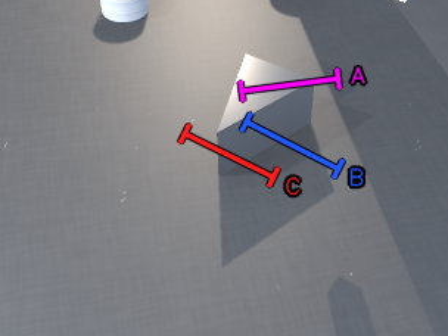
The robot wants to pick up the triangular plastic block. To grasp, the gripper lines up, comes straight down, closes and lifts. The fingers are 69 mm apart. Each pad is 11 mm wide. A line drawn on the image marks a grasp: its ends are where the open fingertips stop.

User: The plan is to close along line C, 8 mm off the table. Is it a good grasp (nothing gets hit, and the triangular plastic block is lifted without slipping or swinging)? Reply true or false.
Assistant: true
